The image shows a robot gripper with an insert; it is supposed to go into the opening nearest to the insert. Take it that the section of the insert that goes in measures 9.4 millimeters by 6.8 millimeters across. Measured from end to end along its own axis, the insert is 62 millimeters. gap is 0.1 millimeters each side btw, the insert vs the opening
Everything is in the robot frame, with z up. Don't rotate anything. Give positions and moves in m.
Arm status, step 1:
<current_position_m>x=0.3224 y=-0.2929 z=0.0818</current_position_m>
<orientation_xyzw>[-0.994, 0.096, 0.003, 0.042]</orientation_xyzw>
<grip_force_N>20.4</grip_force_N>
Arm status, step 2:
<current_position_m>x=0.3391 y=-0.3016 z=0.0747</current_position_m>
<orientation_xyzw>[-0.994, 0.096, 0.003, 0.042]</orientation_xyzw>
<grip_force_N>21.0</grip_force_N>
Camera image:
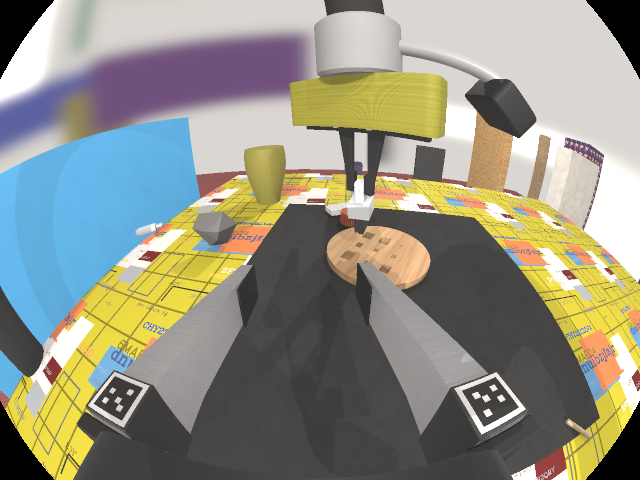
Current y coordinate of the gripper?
-0.3016
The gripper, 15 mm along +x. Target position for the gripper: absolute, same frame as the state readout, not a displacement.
x=0.3541 y=-0.3016 z=0.0747
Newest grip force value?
21.0 N
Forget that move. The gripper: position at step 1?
x=0.3224 y=-0.2929 z=0.0818
